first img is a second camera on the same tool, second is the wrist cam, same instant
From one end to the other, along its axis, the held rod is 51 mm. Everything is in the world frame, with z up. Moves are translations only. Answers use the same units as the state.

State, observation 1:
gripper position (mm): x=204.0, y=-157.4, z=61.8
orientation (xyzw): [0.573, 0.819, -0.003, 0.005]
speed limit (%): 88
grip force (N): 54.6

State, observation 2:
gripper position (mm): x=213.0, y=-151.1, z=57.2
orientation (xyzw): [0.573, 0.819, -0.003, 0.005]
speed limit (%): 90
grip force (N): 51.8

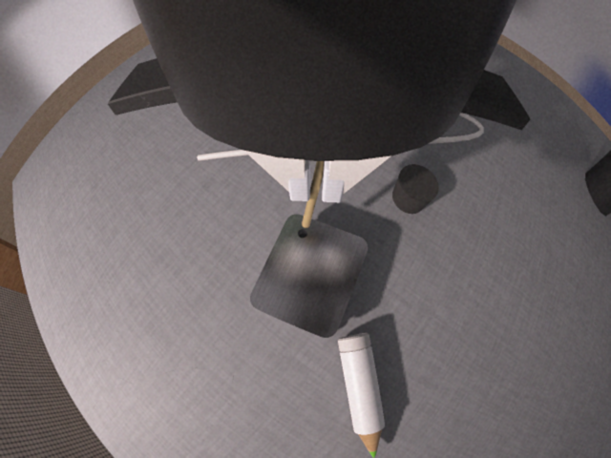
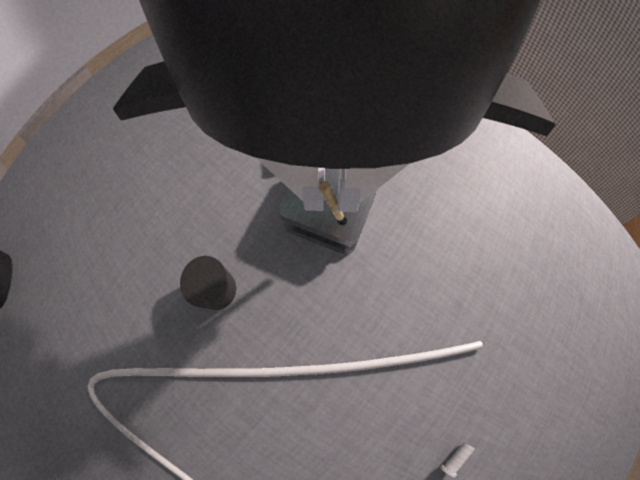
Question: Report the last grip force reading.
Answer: 51.8 N
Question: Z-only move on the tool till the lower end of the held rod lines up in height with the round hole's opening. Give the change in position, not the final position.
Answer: x=0.0, y=0.0, z=-8.6
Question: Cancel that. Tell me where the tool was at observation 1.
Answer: x=204.0, y=-157.4, z=61.8
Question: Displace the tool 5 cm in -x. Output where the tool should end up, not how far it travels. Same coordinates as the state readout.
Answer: x=163.0, y=-151.1, z=57.2
